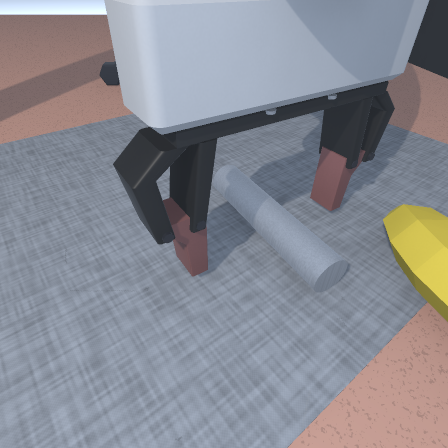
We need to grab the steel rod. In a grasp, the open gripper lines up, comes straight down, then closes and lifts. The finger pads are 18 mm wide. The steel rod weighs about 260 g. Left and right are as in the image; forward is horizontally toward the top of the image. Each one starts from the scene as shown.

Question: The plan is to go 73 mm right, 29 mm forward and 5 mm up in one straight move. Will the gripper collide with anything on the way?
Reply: Yes

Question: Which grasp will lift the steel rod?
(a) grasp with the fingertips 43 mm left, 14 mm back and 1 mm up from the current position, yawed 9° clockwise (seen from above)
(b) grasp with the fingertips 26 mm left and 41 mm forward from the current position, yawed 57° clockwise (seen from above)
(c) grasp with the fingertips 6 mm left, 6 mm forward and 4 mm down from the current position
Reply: (c)

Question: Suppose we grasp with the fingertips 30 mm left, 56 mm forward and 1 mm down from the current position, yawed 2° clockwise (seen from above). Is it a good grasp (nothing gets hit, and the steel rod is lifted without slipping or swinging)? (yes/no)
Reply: no

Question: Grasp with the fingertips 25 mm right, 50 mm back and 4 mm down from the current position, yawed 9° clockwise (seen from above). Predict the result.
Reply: A finger hits the banana on the way in.

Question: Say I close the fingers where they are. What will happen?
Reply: It's held firmly, and lifts cleanly.

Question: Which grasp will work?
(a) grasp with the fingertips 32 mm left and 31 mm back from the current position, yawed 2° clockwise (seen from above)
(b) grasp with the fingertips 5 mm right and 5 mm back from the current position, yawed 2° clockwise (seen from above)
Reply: (b)
